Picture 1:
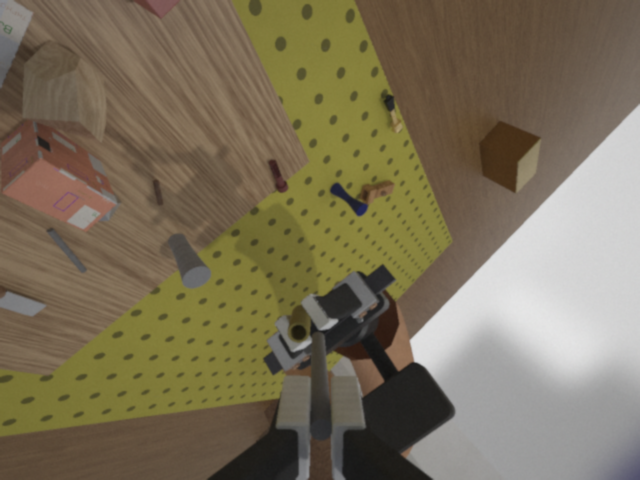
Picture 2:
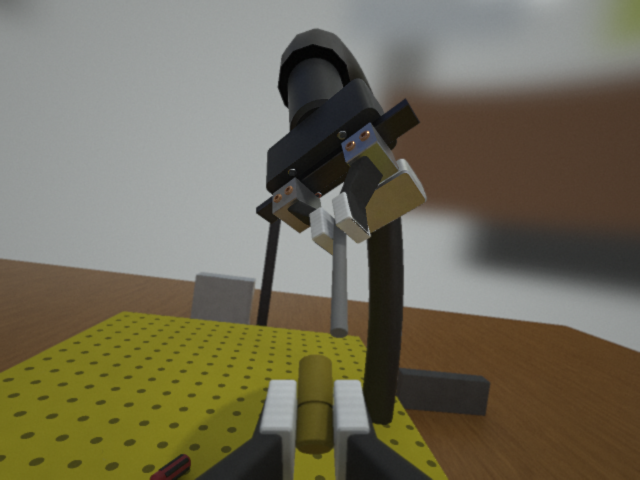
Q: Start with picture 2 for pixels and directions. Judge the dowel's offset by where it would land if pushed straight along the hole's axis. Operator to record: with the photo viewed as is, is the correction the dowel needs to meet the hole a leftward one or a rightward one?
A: Leftward
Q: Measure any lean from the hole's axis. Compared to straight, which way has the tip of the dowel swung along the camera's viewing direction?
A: Toward the camera
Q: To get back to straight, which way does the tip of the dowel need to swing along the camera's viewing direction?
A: Away from the camera
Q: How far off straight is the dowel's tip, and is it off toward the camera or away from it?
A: 2°, toward the camera
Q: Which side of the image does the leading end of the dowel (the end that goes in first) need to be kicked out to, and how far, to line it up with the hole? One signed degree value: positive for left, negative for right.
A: -3°
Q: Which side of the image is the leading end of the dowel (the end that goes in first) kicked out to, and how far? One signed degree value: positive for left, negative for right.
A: 3°
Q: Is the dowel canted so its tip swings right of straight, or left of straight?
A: Left
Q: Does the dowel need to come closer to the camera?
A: No.
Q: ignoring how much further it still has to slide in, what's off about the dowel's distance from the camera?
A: it's too close
